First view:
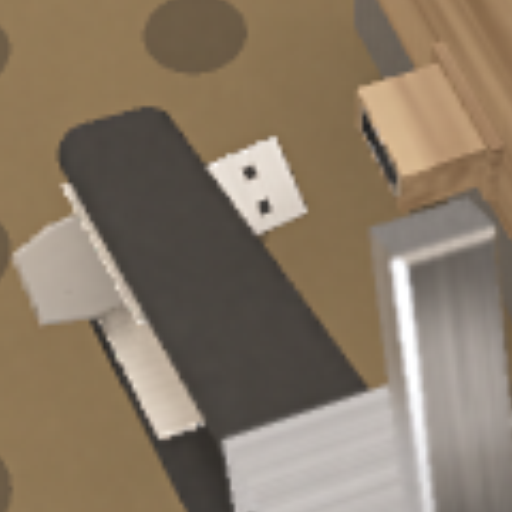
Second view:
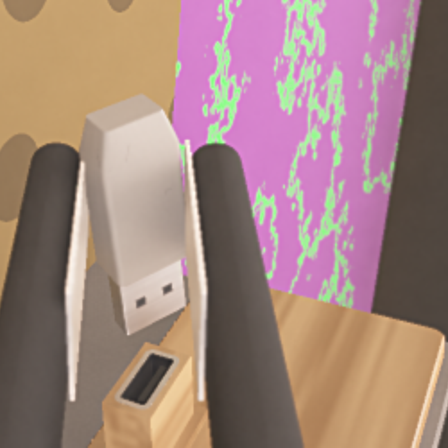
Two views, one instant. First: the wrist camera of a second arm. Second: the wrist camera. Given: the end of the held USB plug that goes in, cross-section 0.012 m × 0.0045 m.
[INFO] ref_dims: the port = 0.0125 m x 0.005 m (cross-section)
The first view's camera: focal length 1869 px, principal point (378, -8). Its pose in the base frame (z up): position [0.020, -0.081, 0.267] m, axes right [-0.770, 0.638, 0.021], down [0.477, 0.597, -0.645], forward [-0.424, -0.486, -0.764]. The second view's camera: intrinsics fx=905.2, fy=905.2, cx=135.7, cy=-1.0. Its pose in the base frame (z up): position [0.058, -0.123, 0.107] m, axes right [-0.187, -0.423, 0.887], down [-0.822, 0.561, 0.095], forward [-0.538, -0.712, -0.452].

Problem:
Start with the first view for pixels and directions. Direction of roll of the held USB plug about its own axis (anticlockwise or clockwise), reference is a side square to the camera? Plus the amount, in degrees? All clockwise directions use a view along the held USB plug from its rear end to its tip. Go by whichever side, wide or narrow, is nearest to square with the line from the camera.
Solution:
Clockwise, 1°

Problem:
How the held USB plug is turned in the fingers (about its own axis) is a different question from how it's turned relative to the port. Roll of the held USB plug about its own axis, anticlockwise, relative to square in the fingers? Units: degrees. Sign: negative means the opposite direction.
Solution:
30

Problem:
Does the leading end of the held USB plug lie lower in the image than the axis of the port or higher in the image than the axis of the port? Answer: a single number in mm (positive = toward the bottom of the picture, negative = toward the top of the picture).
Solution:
-0.8

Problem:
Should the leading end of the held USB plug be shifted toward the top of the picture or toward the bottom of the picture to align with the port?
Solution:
Down

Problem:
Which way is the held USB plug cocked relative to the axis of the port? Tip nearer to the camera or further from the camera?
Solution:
Further

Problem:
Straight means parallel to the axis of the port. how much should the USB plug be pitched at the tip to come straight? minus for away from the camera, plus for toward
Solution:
+3°

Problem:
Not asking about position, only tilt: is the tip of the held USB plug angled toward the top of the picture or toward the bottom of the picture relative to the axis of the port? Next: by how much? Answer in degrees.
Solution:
Up, 5°

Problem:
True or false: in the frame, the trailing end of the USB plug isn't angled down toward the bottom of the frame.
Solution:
False

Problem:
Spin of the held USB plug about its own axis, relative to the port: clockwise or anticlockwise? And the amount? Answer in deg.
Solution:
Clockwise, 33°
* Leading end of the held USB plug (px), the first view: (289, 175)
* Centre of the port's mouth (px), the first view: (379, 150)
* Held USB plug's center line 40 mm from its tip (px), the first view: (30, 288)
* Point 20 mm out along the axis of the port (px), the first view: (251, 193)
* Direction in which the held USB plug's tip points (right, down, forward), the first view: [0.88, -0.36, 0.32]
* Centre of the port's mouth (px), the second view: (147, 378)
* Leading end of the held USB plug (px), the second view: (150, 314)
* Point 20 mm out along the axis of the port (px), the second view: (141, 283)
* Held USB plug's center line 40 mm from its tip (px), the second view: (124, 114)
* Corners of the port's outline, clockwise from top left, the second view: (150, 352), (175, 360), (144, 406), (119, 397)
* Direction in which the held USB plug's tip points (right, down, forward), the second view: [0.11, 0.91, 0.39]
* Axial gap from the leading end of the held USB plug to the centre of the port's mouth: 14.2 mm
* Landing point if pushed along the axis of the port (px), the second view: (155, 380)
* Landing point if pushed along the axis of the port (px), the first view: (379, 145)

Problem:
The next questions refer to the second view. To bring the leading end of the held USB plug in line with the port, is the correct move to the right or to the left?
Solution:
Left

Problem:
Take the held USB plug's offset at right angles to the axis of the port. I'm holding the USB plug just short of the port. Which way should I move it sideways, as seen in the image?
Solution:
Left.

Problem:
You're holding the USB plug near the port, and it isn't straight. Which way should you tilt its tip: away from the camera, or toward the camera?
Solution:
toward

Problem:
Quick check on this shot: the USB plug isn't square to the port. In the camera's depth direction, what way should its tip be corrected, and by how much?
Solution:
Toward the camera, 5°
